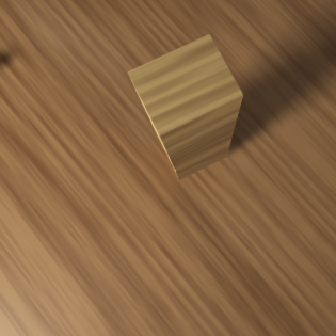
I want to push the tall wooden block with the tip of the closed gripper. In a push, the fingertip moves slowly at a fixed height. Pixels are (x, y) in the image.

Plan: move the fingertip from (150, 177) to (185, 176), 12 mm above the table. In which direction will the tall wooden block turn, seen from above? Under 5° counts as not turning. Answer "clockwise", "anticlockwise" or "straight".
anticlockwise
